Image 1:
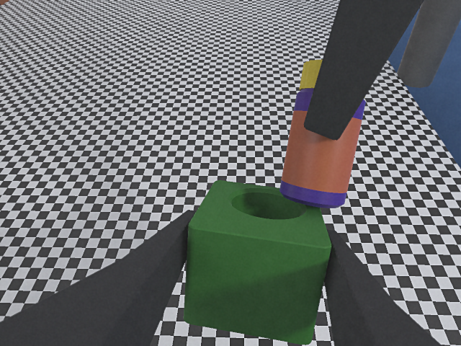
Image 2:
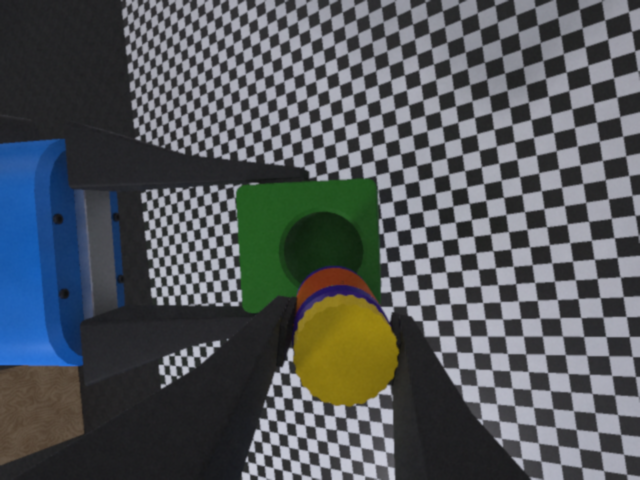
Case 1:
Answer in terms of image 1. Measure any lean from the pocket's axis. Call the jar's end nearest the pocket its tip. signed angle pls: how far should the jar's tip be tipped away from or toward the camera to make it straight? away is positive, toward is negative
+10°
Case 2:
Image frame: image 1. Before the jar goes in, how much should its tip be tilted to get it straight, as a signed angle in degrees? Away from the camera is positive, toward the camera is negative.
+10°
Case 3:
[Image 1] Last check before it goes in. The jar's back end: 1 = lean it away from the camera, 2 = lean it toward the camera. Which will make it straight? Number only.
2
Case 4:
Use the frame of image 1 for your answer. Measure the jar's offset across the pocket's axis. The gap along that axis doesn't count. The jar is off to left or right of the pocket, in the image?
Right
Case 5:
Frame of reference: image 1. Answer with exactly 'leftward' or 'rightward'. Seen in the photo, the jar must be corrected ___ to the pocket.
leftward
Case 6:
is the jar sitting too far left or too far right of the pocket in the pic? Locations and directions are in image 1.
too far right
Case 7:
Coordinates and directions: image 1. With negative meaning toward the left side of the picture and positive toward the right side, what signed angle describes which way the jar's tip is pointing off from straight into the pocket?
-2°
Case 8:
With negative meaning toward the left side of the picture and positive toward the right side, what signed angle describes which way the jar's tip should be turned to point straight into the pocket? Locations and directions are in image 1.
+2°
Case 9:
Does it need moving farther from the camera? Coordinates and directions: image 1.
No.
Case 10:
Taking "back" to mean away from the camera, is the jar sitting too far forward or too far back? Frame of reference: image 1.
too far back
